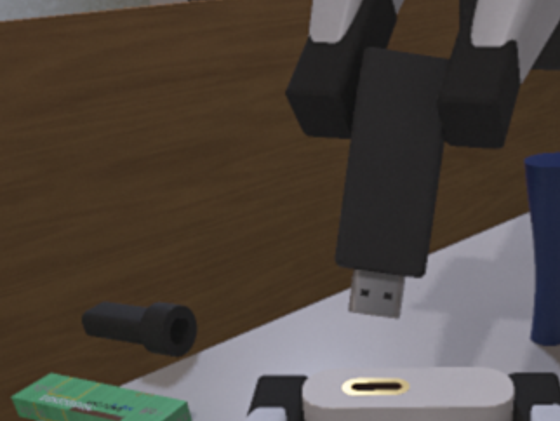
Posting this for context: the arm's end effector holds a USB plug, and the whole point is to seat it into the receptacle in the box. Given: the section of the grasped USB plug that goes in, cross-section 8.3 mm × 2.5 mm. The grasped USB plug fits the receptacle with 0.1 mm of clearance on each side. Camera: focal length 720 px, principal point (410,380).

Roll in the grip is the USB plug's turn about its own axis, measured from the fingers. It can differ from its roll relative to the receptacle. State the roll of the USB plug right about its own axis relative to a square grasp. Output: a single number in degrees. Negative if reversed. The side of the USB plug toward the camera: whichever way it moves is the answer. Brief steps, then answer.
Across its tip, its midline runs from (348,312) to (399,319)
Square in the fingers, that would run from (350,312) to (398,319)
So it's rolled about 18° right
Final answer: +18
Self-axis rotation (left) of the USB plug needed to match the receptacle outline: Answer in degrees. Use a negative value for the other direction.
-1
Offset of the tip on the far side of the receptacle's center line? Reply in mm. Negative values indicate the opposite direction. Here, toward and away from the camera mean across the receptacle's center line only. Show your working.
Tip at (373,315), receptacle at (376,386)
Gap along the axis ≈ 11.4 mm
Pushed straight in, it lands at (376,377)
Its miss has a component of 9.2 px to the far side
Scale that way ≈ 3.11 px/mm
Offset = 9.2 / 3.11 = 3.0 mm
Final answer: +3.0
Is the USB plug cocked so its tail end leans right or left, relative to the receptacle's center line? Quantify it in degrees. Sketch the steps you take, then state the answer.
Tip at (373,315)
30 mm back along its center line: (400,123)
If it were straight, that would be at (366,117)
The difference has a component of 35.6 px right
At about 6.84 px/mm, that's 35.6 / 6.84 = 5.2 mm
Its tail end leans asin(5.2 / 30) = 10° that way, so its tip points left
Final answer: 10 deg right
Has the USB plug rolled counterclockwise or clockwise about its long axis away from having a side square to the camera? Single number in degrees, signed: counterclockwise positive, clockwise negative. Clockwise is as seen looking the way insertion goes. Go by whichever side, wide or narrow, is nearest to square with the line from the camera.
-2
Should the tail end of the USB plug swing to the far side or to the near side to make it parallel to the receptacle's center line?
near side
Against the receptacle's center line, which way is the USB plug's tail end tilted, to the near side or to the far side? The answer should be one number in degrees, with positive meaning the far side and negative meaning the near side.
+26
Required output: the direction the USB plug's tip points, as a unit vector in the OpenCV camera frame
[-0.14, 0.99, 0.08]
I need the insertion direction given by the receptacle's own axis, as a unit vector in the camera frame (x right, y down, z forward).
[0.01, 0.86, 0.51]
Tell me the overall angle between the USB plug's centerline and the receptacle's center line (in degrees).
28
